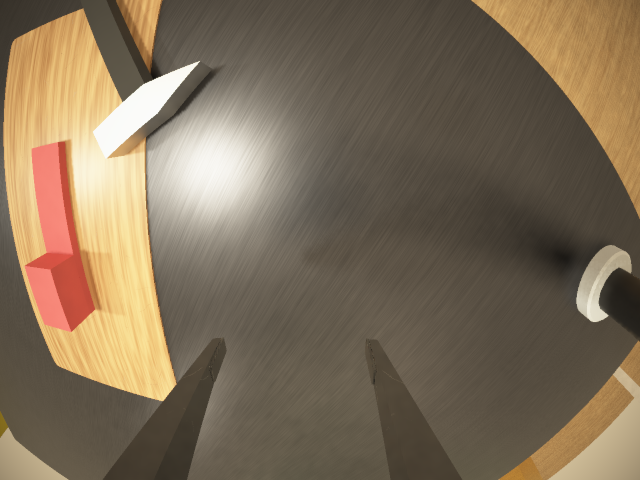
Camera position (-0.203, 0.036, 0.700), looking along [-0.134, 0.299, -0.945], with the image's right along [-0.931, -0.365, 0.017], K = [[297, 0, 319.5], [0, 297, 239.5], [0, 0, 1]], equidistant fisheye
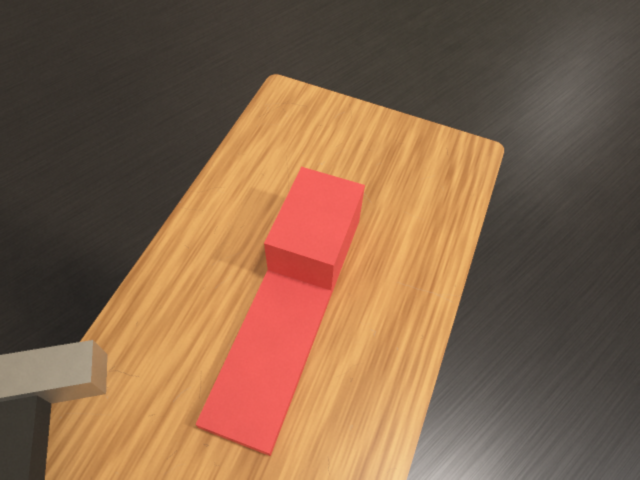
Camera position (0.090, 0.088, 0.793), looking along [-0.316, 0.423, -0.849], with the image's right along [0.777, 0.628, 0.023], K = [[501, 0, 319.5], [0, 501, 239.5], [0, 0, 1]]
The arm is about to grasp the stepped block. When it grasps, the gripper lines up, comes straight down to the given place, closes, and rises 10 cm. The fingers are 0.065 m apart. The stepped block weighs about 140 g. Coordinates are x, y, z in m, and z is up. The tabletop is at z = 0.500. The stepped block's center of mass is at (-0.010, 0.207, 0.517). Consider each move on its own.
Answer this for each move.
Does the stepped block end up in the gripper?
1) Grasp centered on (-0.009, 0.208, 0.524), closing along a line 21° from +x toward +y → Yes
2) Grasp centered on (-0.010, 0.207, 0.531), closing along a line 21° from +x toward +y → Yes
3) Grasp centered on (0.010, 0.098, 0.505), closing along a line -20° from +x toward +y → No
